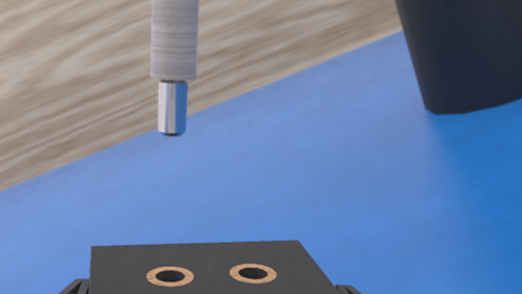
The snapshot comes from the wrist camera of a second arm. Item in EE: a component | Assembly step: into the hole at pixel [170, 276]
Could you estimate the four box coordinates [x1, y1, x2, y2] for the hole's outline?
[155, 270, 185, 282]

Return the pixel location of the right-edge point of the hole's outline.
[185, 276]

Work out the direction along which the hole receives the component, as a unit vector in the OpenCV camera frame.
[-0.01, 0.95, 0.30]

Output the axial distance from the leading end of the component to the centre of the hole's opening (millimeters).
27.0

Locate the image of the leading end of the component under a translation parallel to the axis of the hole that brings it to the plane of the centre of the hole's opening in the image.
[170, 262]

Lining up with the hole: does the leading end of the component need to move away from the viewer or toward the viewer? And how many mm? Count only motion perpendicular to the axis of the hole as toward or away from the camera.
6.8 mm toward

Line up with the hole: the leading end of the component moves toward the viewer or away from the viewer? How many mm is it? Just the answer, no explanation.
6.8 mm toward

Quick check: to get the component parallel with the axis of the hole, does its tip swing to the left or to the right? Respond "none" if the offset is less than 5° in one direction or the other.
none

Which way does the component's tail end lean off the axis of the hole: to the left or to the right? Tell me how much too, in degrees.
1° right
